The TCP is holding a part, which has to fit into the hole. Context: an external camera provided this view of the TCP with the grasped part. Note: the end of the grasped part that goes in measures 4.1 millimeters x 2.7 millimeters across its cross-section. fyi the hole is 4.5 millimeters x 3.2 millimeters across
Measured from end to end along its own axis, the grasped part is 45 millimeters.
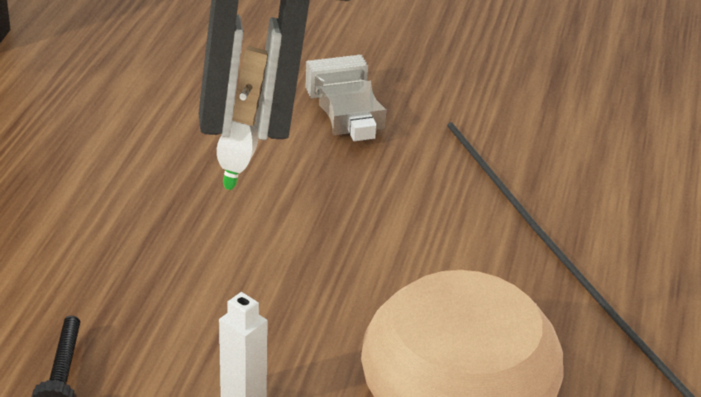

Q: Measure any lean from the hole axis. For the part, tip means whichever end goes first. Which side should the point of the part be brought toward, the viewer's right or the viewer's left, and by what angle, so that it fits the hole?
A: The viewer's right, 11°
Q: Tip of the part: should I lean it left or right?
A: Right.
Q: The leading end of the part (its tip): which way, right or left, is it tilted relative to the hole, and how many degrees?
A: Left, 11°
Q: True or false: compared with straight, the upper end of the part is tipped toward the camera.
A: False
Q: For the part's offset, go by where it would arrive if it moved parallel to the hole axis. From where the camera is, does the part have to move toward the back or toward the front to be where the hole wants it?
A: back
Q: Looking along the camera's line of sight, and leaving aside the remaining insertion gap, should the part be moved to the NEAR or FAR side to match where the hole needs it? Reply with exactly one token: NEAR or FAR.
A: FAR
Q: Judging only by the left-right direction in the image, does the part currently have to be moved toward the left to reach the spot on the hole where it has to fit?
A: No
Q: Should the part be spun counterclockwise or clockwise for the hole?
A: Clockwise
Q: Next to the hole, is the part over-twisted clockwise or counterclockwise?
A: counterclockwise
